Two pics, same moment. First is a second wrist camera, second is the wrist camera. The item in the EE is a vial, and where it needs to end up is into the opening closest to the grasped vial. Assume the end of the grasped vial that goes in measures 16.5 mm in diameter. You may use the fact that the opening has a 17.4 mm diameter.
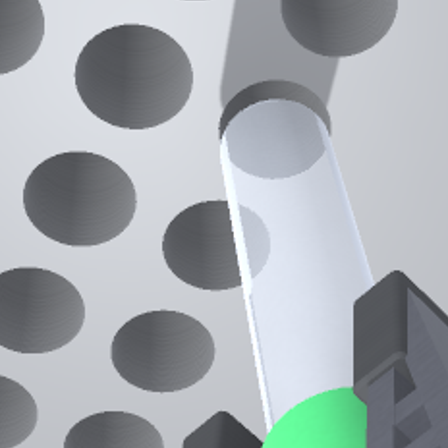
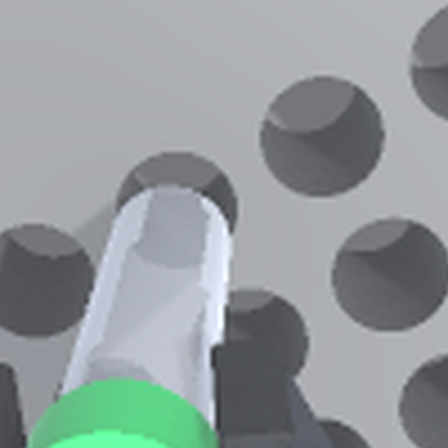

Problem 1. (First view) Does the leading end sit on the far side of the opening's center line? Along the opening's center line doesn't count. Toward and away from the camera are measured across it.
no
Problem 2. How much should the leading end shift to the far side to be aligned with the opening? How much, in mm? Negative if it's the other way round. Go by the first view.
2.1
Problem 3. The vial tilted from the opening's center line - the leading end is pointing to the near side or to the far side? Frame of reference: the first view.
far side
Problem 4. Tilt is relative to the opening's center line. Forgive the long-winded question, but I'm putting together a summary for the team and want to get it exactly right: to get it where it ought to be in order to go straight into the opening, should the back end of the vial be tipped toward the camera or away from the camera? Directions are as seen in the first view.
Away
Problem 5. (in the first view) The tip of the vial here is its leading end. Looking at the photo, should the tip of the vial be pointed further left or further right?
It should be pointed further right.
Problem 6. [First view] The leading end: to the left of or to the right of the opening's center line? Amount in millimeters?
left, 0.4 mm
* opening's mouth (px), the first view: (275, 130)
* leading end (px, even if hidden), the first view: (274, 146)
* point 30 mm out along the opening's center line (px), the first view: (289, 236)
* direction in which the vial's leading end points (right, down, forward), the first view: [-0.17, -0.55, 0.82]
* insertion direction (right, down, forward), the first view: [-0.13, -0.58, 0.80]
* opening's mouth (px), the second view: (176, 210)
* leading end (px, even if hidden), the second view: (171, 241)
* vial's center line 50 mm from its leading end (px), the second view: (143, 377)
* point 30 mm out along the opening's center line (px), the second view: (177, 277)
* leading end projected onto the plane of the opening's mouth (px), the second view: (171, 223)
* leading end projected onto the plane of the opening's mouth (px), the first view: (271, 119)
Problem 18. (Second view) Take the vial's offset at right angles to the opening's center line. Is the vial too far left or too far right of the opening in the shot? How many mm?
Left, 0.8 mm
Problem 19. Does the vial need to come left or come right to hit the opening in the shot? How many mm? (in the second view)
Right, 0.8 mm
